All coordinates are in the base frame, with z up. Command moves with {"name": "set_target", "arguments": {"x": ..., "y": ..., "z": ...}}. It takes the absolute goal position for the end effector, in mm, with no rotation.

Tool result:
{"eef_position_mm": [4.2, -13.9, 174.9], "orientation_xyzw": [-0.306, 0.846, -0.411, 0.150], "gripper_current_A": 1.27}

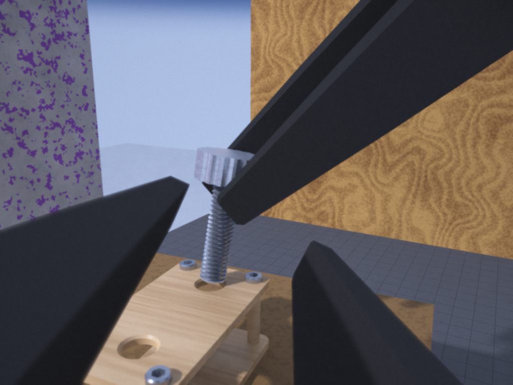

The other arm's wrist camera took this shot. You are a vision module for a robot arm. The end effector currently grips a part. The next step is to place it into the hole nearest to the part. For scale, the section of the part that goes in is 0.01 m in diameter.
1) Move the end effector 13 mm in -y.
{"name": "set_target", "arguments": {"x": 4.2, "y": -26.9, "z": 174.9}}
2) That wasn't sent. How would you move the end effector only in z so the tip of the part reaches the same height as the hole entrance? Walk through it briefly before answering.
Now at [4.2, -13.9, 174.9]
Move by [0.0, 0.0, -1.8]
x: 4.2 + 0.0 = 4.2
y: -13.9 + 0.0 = -13.9
z: 174.9 - 1.8 = 173.1
Final answer: {"name": "set_target", "arguments": {"x": 4.2, "y": -13.9, "z": 173.1}}
